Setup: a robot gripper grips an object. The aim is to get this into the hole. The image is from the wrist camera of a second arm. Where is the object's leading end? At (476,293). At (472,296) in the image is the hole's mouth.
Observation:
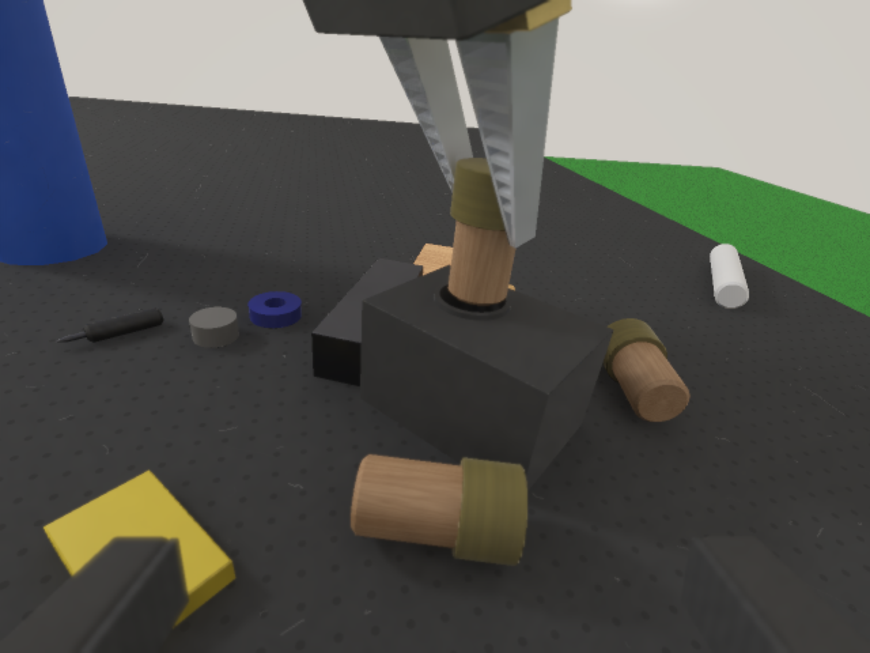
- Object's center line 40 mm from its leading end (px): (489,212)
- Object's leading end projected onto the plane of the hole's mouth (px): (476,296)
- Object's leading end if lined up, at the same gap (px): (473,293)

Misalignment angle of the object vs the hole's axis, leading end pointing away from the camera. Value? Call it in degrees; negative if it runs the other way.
0
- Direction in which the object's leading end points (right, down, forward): [-0.10, 0.86, 0.50]
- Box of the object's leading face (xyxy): [451, 282, 501, 305]

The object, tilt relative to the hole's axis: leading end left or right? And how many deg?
0 degrees
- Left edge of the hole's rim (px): (439,291)
